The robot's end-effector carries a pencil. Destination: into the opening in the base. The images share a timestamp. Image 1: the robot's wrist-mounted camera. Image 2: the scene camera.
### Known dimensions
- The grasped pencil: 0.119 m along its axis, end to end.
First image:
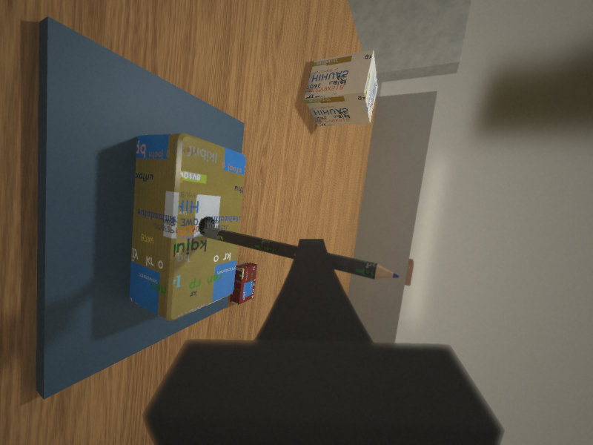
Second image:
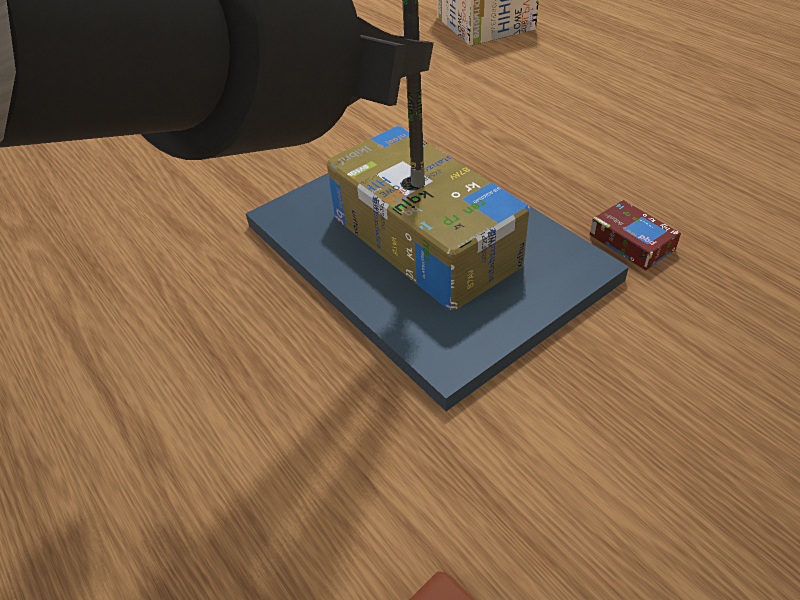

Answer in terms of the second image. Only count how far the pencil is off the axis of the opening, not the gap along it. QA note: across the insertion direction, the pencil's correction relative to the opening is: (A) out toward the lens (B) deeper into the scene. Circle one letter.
B
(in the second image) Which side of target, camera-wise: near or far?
Near.
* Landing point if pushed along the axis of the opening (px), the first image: (207,231)
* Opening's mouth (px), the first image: (207,226)
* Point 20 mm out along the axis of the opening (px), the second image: (411,153)
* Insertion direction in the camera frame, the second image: [0.05, 0.70, 0.71]
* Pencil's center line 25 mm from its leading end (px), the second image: (416,145)
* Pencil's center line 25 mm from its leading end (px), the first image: (236,238)
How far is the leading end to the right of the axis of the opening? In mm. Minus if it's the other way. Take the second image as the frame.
2.8
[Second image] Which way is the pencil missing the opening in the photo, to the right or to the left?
It's missing it to the right.
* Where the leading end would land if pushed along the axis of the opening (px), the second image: (418,185)
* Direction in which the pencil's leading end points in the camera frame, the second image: [0.05, 0.70, 0.71]
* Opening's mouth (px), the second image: (413,183)
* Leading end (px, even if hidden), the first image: (208,232)
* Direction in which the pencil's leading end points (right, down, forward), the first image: [-0.88, -0.15, 0.44]
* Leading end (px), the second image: (418,184)
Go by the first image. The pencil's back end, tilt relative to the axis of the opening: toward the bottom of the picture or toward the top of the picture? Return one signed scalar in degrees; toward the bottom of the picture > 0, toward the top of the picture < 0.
0
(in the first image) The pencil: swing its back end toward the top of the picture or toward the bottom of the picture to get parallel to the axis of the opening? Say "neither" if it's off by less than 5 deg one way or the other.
neither
